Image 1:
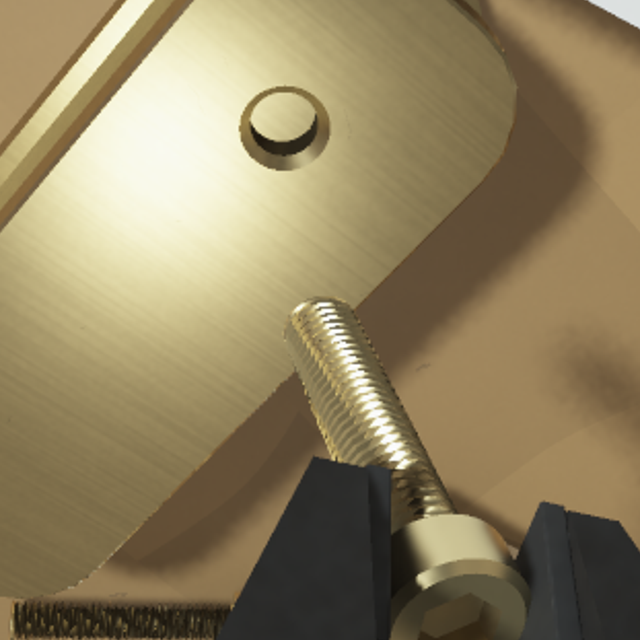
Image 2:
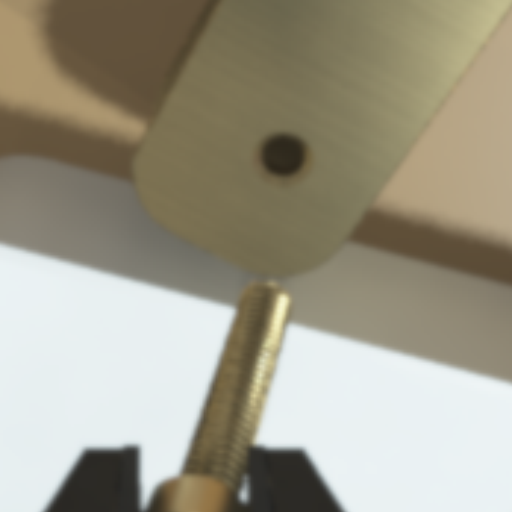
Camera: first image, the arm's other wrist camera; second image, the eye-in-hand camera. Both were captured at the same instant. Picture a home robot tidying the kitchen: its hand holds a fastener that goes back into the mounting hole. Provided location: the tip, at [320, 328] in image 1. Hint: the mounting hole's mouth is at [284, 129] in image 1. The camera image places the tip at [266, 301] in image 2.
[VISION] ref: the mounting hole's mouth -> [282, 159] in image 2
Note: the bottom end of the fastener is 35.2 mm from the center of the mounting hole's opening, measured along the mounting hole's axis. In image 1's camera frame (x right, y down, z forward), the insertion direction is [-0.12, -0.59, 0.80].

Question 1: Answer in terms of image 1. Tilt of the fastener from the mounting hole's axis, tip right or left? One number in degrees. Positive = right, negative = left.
-9
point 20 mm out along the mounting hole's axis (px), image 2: [277, 231]
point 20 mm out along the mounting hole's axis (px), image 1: [298, 230]
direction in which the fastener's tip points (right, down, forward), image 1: [-0.26, -0.56, 0.79]
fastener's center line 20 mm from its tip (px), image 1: [390, 481]
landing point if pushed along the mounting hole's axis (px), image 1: [291, 130]

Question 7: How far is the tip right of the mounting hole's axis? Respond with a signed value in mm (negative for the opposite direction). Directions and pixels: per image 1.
0.6
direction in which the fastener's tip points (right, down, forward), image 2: [0.25, -0.47, 0.85]
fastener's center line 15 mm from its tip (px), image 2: [237, 394]

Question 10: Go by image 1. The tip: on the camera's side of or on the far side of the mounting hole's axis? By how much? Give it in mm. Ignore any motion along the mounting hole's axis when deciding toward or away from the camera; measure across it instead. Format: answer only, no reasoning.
0.2 mm to the far side
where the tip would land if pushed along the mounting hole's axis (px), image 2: [278, 159]
